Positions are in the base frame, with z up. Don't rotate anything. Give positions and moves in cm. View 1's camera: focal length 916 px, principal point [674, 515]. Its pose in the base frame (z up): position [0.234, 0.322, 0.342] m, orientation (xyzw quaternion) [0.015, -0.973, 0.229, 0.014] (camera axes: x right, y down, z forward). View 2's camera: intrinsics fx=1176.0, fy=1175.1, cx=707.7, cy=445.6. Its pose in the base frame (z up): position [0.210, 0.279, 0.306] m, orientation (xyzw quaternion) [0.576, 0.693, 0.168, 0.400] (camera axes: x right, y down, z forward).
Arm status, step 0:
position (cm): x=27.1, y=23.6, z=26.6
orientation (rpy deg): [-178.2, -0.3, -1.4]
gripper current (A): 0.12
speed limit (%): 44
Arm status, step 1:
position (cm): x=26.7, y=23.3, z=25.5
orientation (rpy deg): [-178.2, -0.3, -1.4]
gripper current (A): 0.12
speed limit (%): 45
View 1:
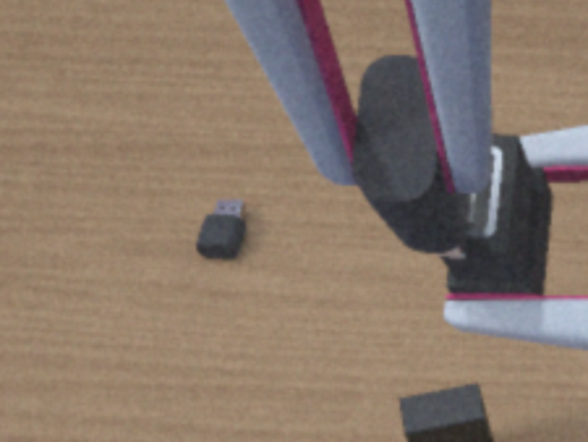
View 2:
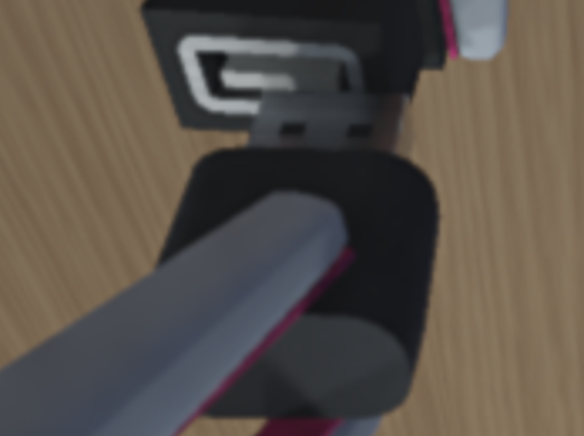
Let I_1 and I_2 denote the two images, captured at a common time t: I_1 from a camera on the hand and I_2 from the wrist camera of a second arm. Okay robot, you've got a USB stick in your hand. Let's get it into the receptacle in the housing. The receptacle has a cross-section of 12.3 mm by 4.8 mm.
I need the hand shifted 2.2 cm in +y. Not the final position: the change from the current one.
x=0.0, y=2.2, z=0.0
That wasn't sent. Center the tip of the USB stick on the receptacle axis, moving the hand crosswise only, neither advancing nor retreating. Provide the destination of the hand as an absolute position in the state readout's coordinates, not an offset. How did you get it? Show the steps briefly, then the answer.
Now at x=26.7, y=23.3, z=25.5
Move by x=-0.3, y=-0.5, z=0.2
x: 26.7 - 0.3 = 26.4
y: 23.3 - 0.5 = 22.8
z: 25.5 + 0.2 = 25.7
Answer: x=26.4, y=22.8, z=25.7
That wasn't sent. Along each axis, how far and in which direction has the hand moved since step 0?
x=-0.4, y=-0.3, z=-1.1
